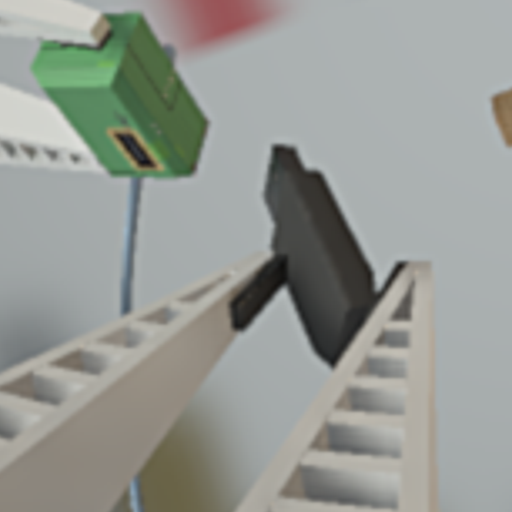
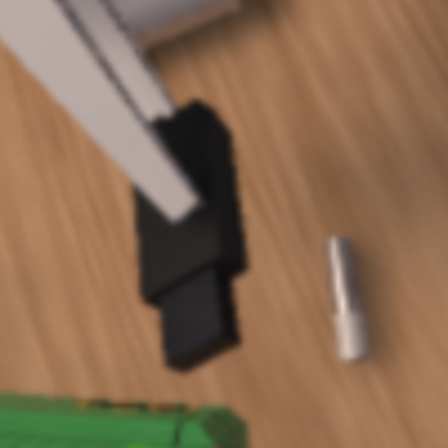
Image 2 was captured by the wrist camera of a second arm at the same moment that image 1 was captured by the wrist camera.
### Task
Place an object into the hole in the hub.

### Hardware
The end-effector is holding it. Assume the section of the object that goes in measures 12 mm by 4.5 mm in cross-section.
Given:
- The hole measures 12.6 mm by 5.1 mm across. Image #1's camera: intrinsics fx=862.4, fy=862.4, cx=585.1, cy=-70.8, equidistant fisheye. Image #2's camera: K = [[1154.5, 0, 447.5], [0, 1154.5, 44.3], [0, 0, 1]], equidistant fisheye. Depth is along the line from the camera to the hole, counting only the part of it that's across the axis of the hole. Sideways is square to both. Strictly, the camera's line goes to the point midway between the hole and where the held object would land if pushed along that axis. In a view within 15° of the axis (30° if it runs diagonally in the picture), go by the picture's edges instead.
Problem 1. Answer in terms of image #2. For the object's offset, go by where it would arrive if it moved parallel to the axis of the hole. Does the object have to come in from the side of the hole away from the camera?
Yes
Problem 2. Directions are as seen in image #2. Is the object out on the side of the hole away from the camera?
Yes
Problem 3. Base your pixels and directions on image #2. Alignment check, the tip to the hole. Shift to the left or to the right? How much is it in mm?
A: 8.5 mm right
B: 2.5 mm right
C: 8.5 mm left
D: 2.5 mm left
C
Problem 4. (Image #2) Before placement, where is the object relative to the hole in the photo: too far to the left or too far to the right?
It's too far to the right.
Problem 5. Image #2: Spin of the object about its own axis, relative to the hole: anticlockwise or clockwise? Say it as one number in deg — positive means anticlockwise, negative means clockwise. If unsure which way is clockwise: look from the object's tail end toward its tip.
-31
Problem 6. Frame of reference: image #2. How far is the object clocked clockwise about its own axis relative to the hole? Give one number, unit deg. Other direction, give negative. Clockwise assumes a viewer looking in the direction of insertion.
31
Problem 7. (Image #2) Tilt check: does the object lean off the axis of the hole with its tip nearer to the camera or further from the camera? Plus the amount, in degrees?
33° nearer
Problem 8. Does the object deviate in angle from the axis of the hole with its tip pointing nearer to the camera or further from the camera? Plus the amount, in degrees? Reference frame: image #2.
33° nearer
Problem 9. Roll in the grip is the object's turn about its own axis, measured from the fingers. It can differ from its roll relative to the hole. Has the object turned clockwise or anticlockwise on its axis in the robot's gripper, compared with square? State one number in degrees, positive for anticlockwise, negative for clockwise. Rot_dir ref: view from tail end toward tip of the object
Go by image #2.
-22
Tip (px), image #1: (278, 171)
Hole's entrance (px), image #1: (135, 150)
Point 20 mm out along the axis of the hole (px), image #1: (107, 237)
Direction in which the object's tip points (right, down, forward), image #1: [-0.52, -0.34, 0.79]
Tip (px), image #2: (202, 356)
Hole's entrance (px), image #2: (137, 406)
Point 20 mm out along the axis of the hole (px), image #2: (138, 238)
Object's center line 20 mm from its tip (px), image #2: (190, 243)
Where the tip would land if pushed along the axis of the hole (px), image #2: (202, 382)
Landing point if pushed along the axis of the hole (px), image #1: (282, 154)
